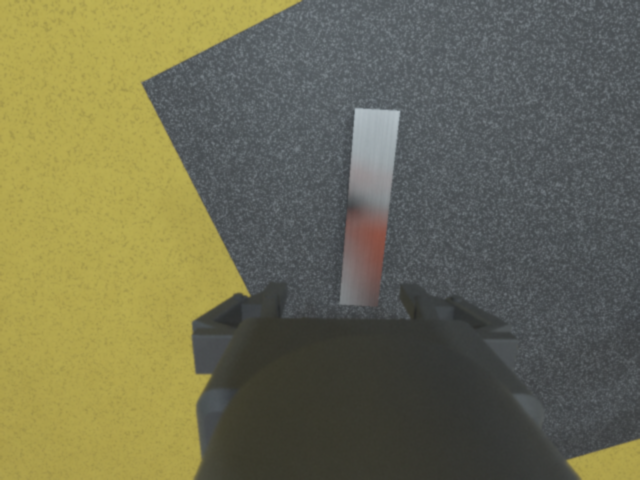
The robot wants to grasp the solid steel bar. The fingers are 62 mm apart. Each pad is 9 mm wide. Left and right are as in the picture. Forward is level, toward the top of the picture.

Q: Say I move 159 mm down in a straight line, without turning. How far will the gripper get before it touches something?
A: All the way
